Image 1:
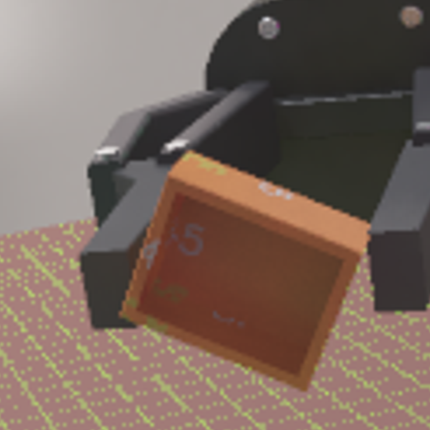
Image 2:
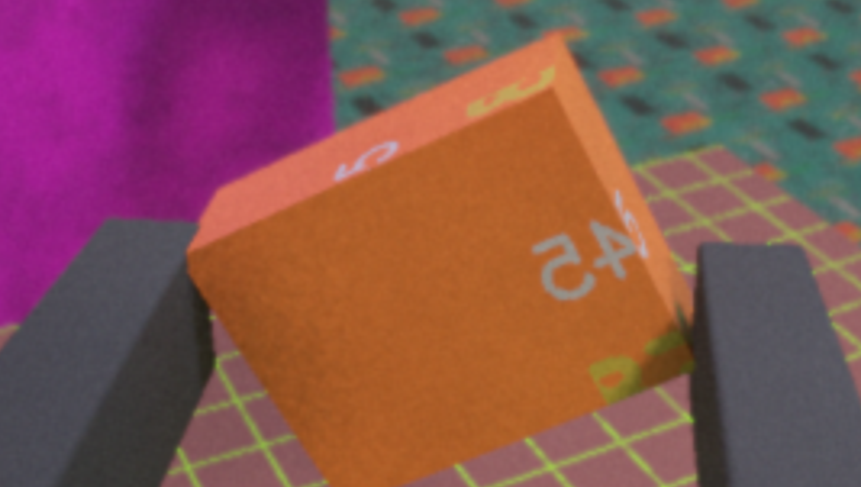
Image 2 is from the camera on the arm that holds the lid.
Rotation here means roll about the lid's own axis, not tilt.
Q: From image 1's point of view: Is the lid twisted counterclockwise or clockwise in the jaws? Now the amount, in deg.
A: 27 degrees clockwise
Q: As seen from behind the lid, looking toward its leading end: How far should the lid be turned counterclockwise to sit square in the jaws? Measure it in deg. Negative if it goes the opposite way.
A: -27
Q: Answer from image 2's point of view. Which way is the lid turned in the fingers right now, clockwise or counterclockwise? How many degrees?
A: 27 degrees counterclockwise
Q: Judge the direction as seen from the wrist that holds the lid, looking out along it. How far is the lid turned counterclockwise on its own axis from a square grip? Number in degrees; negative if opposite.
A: 27
